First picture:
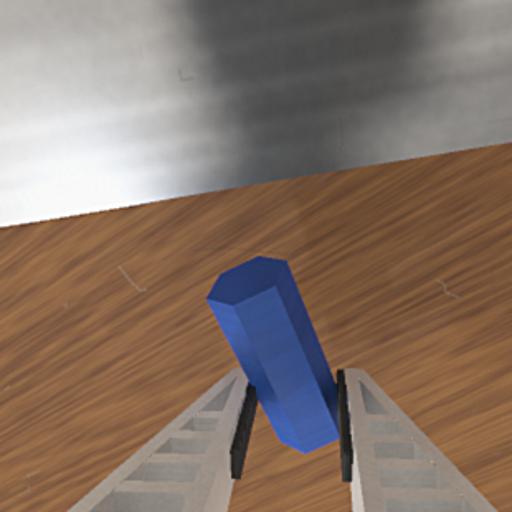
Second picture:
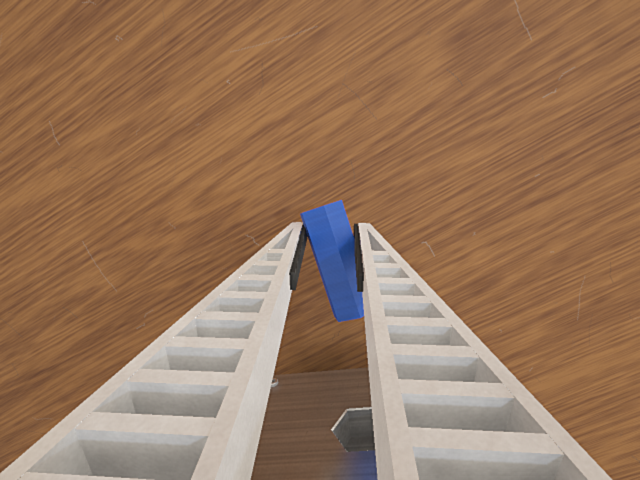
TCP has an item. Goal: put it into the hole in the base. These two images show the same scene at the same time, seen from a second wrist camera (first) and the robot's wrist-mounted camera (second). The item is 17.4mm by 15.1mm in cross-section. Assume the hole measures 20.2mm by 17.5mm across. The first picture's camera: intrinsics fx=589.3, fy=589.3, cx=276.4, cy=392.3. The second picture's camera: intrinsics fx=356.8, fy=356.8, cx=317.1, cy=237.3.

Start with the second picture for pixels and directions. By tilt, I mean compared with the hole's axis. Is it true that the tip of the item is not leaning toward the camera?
No
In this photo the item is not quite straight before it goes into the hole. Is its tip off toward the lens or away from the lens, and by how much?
Toward the lens, 10°
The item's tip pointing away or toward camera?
toward
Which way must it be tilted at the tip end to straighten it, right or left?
left
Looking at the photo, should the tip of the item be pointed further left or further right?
It should be pointed further left.
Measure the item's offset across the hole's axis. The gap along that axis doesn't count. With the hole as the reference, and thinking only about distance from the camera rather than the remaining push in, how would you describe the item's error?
Further from the camera than the target
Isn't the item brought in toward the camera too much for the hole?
No
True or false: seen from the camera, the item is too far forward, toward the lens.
False
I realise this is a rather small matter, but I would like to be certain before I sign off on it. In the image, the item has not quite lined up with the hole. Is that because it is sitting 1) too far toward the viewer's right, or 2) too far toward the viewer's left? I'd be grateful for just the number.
1
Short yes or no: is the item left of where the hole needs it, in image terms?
No
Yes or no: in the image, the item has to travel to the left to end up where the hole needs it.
Yes
